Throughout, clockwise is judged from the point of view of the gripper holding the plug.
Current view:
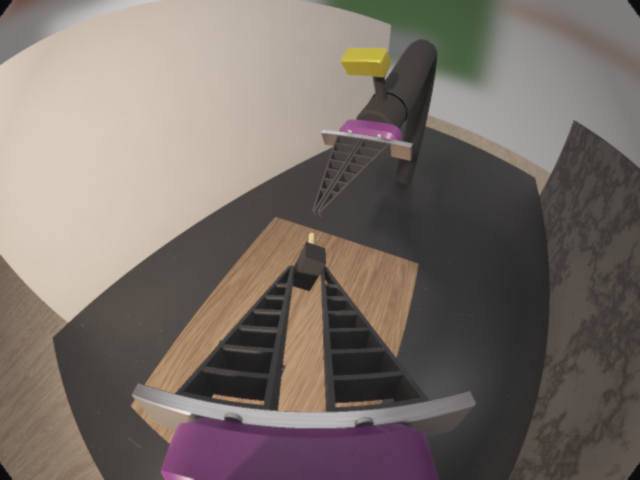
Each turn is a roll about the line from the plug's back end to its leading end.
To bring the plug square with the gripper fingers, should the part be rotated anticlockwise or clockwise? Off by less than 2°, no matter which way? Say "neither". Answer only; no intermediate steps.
Anticlockwise
